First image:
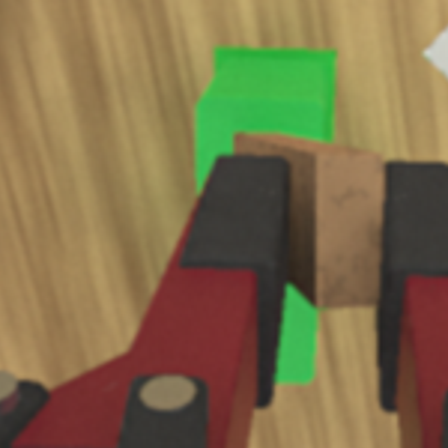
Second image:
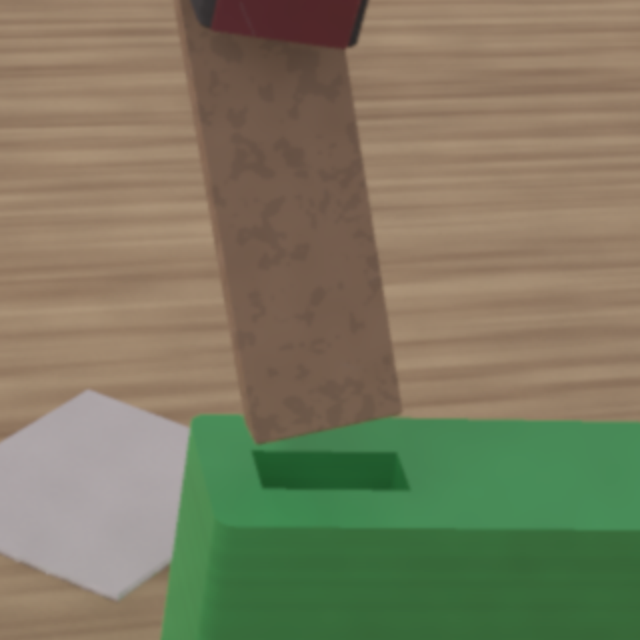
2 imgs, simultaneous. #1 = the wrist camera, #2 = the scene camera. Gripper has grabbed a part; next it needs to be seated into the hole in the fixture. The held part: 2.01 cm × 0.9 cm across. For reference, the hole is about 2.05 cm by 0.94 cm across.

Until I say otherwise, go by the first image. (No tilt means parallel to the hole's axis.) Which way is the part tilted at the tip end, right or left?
Left
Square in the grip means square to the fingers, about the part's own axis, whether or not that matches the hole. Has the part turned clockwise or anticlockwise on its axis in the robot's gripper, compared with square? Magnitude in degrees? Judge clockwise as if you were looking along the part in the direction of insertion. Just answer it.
Anticlockwise, 1.9 deg
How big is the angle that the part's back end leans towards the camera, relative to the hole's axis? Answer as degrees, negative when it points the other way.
+17.7
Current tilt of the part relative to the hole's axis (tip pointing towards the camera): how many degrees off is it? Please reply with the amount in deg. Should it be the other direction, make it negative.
-17.7
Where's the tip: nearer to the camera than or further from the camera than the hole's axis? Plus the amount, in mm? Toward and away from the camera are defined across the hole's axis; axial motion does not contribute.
Nearer, 2.0 mm
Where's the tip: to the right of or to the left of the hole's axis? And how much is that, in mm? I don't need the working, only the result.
Left, 0.7 mm
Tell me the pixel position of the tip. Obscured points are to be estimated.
(254, 180)
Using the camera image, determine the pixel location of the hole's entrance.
(258, 178)
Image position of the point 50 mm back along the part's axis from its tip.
(306, 208)
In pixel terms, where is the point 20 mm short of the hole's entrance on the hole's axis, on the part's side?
(248, 211)
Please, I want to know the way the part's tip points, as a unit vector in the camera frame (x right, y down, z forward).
[-0.27, -0.05, 0.96]
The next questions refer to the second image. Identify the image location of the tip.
(323, 420)
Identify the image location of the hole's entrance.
(330, 470)
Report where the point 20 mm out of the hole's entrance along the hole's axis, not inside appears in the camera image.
(351, 343)
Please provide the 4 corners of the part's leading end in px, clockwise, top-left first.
(249, 426), (387, 396), (399, 414), (258, 445)
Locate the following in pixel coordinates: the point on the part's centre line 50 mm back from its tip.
(264, 60)
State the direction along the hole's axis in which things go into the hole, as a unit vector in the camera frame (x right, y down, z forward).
[-0.14, 0.91, 0.40]
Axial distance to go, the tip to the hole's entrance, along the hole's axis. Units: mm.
8.0 mm
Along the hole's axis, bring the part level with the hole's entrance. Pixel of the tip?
(315, 471)
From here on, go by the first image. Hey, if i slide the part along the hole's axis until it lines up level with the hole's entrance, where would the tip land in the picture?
(257, 168)
